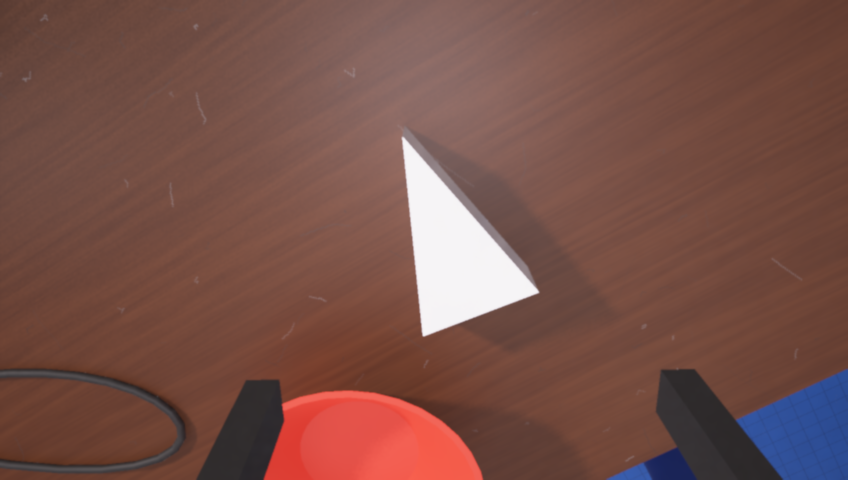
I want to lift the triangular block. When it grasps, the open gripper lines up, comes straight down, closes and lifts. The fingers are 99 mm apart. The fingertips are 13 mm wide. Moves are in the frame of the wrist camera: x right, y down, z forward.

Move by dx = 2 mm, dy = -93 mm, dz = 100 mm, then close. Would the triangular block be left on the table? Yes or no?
No

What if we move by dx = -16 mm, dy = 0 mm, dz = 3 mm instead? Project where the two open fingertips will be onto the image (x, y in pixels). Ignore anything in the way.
(225, 393) and (590, 384)

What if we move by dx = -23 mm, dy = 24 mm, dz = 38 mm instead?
(242, 438) and (541, 431)

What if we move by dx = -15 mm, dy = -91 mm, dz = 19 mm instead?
(249, 75) and (580, 65)

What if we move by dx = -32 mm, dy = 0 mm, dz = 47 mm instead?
(223, 360) and (509, 353)

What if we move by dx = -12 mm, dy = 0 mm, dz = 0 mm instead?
(240, 395) and (611, 386)

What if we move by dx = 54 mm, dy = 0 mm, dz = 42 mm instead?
(472, 363) and (766, 355)

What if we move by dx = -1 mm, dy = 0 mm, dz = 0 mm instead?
(280, 395) and (652, 386)
